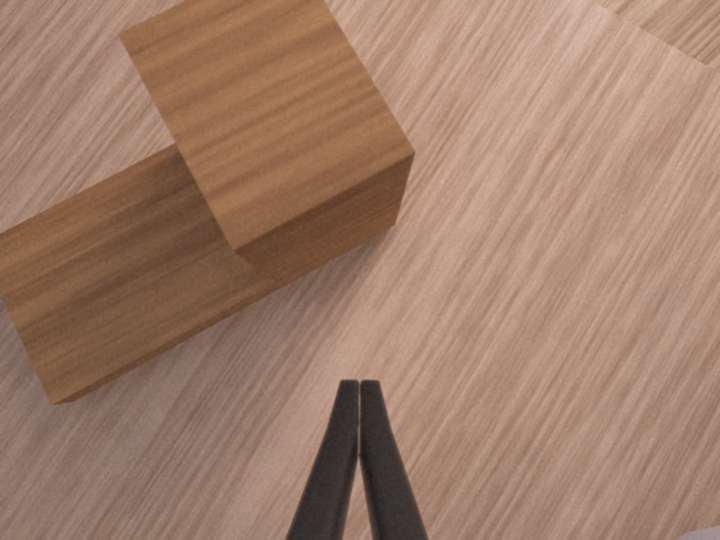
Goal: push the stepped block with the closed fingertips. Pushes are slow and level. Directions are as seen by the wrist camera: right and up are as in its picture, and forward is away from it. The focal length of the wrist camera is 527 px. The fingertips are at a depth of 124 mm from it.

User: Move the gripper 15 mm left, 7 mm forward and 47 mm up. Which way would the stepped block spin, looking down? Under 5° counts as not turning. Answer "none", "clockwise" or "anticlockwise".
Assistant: anticlockwise

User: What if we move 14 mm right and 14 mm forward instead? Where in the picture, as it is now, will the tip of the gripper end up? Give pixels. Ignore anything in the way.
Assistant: [413, 385]

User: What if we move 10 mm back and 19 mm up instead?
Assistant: [359, 322]

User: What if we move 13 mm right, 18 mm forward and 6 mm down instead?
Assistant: [406, 403]
